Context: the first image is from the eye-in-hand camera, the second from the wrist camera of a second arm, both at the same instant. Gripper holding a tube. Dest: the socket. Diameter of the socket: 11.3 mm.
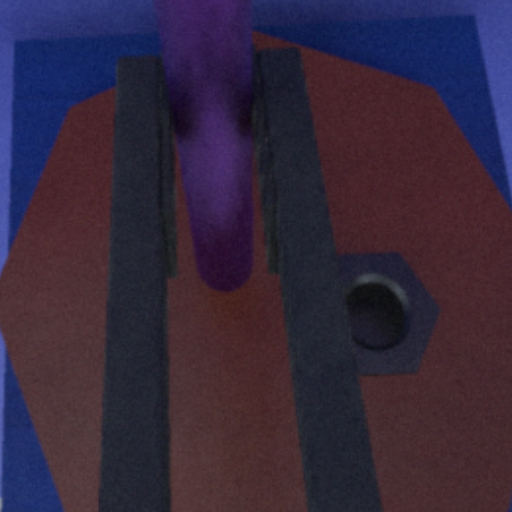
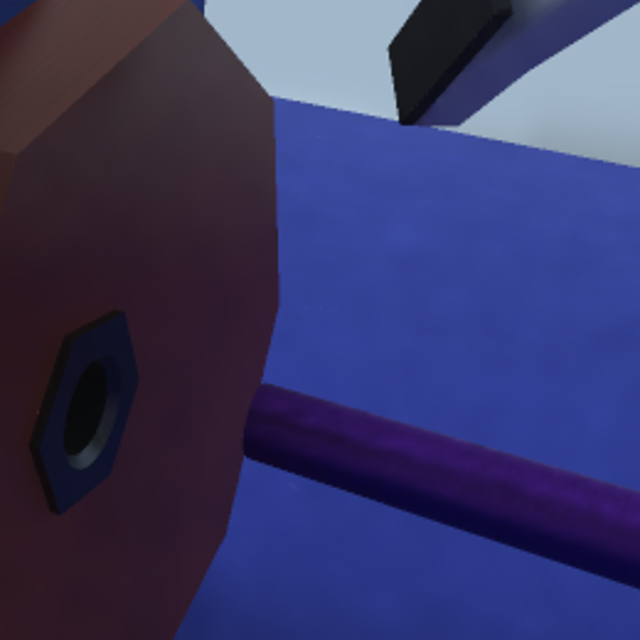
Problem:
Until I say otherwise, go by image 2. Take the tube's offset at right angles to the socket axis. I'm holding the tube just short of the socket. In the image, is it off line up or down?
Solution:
up
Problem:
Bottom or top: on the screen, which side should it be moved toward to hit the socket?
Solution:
bottom
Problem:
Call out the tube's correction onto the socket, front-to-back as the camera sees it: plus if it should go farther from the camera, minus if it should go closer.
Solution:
-28 mm
